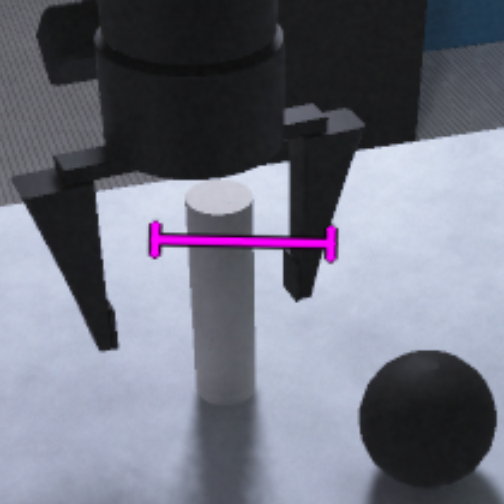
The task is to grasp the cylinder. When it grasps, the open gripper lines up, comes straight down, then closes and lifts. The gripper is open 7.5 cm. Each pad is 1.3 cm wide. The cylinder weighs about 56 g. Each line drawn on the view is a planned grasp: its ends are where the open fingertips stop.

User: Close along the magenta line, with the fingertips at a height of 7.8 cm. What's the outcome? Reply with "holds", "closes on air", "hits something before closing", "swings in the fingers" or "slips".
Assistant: holds
